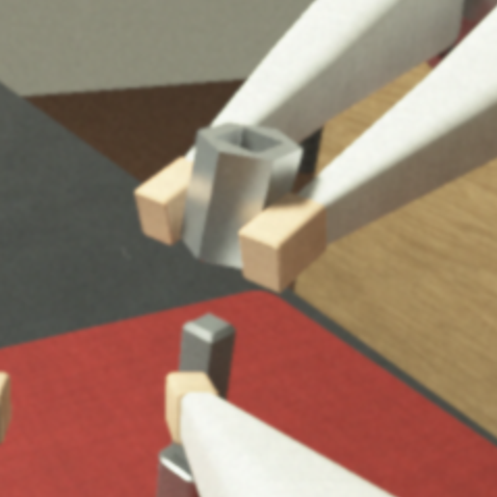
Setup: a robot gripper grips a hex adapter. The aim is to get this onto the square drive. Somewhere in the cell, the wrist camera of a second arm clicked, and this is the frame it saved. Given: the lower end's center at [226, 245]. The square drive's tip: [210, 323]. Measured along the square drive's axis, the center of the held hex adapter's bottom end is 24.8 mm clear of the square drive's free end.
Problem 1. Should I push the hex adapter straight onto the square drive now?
No. Swing the hex adapter's top 5° to the left and 4° further from the camera, pivoting on its lower end. Turn it 5° clockwise, as seen from its top. Shift the hex adapter 0.1 cm to the left and 1.0 cm further from the camera. Then guide it straight on.
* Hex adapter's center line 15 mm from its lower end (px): [240, 179]
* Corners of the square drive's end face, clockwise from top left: [186, 322], [208, 311], [233, 324], [212, 335]
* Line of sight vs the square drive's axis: 60°
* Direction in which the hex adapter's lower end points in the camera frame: [-0.08, 0.82, 0.56]
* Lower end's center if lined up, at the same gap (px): [221, 227]
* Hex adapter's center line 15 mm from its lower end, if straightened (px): [234, 176]
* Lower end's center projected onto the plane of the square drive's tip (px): [214, 345]
